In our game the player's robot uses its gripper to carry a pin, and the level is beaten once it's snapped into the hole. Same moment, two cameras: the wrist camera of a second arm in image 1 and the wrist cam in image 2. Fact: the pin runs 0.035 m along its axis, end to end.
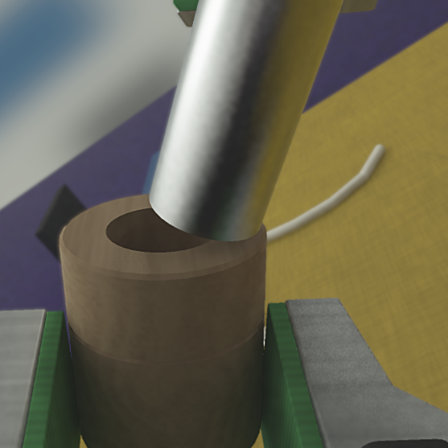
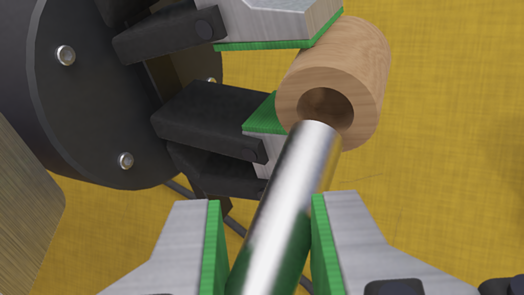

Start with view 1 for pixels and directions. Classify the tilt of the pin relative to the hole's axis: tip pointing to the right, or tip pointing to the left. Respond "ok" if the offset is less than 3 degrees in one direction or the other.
Left
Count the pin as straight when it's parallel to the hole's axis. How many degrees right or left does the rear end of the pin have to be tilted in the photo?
15° left.
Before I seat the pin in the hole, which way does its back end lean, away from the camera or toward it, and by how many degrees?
Toward the camera, by 7 degrees.
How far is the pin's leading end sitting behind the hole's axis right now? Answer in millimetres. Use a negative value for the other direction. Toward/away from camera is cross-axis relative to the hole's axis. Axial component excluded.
-1.8
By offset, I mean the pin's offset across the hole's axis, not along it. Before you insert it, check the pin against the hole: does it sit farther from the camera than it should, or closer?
Closer
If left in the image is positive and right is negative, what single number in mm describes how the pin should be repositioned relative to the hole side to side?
+4.3 mm
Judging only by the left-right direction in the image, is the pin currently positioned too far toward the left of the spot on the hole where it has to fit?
No
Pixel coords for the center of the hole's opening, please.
(162, 227)
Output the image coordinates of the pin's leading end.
(205, 208)
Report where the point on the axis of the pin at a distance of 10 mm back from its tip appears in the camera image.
(234, 113)
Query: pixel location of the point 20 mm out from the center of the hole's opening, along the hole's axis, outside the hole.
(153, 21)
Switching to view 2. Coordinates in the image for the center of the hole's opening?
(324, 112)
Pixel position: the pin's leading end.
(316, 138)
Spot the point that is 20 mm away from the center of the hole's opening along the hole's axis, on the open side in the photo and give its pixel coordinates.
(298, 179)
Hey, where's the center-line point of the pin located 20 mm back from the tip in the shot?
(283, 226)
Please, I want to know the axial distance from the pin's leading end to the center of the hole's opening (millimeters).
2.7
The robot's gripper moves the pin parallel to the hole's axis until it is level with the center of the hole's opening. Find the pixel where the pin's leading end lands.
(319, 130)
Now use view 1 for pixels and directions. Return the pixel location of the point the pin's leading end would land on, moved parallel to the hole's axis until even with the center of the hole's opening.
(205, 234)
